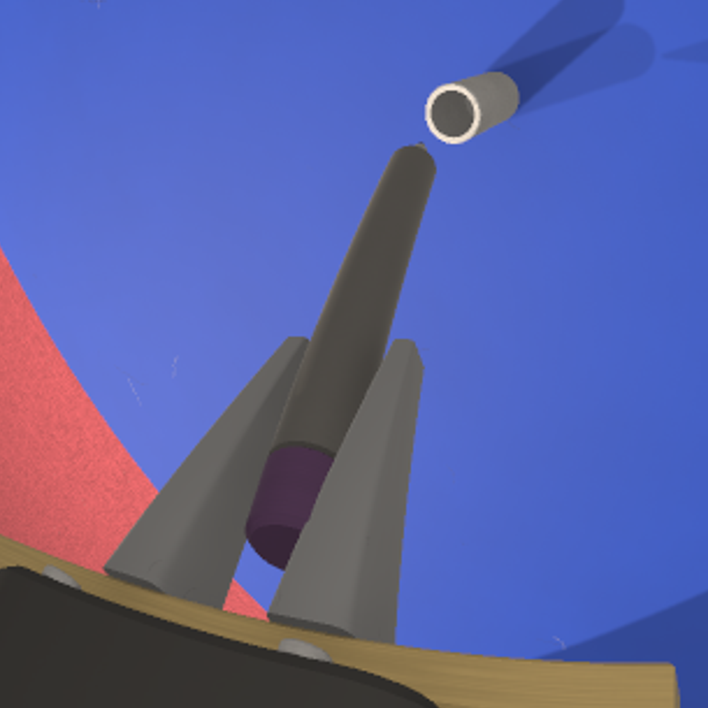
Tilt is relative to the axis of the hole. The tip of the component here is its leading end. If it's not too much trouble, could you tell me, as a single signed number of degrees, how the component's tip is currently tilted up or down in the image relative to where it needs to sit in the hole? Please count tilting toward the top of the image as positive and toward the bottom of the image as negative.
+15.3°

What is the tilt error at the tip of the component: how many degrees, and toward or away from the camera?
9.5° away from the camera

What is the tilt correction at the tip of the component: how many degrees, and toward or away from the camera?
9.5° toward the camera

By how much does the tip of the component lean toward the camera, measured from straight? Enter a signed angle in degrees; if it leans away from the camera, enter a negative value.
-9.5°

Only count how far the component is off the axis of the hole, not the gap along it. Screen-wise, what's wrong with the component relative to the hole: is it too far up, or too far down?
It's too far down on the screen.

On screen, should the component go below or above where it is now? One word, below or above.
above

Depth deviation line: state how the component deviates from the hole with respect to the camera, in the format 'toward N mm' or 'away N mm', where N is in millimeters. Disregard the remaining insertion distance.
away 6.1 mm
